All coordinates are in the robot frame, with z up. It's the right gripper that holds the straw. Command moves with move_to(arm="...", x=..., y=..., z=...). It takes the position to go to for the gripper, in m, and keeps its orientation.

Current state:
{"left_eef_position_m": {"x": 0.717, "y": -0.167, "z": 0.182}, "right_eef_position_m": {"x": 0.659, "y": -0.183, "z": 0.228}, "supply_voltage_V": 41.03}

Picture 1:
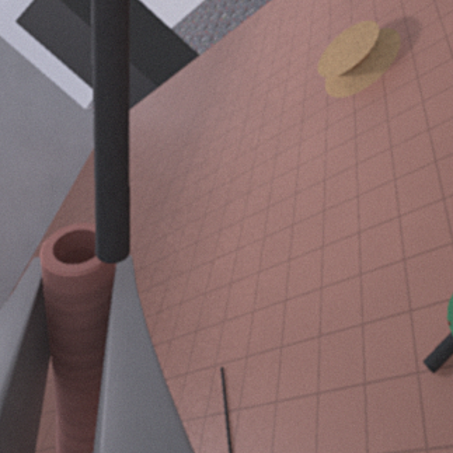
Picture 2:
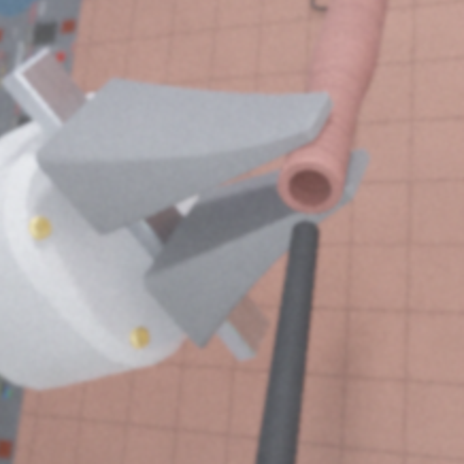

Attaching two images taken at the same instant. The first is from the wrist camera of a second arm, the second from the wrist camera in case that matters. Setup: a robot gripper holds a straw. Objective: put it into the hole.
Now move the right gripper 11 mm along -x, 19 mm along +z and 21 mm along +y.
move_to(arm="right", x=0.648, y=-0.162, z=0.247)
